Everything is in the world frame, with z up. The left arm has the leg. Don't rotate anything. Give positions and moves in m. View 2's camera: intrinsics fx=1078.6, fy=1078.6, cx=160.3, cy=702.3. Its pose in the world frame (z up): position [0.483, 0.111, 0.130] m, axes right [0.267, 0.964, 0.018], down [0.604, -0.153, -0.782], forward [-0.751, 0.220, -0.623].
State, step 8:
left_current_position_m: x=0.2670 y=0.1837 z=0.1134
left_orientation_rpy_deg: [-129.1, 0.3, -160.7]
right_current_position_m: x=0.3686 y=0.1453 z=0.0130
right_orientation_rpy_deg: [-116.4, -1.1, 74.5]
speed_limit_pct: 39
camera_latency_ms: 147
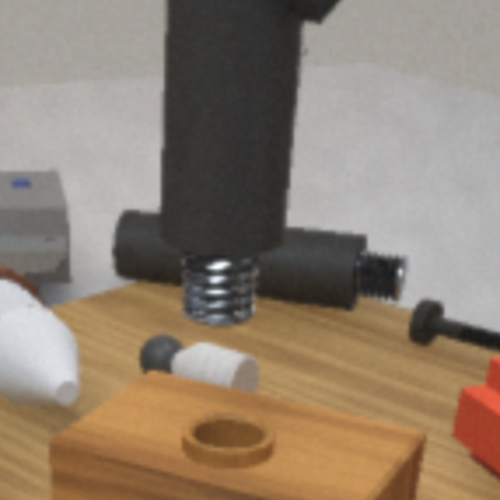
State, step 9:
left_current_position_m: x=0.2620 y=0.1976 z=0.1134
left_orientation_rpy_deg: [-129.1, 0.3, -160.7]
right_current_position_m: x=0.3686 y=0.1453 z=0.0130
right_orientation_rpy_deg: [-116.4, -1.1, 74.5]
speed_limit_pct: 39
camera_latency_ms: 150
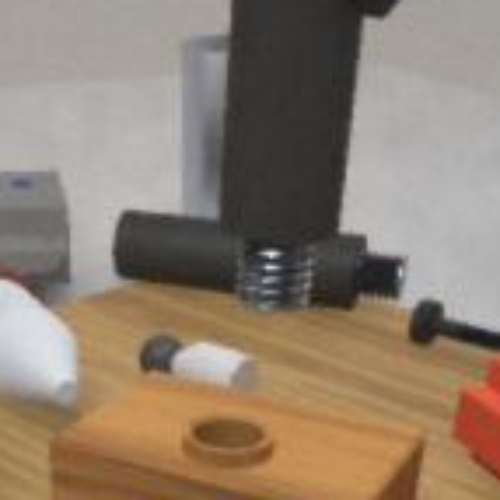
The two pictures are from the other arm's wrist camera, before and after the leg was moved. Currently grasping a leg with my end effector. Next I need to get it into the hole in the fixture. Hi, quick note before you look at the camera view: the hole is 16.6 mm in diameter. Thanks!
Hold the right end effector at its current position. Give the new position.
x=0.3686 y=0.1453 z=0.0130
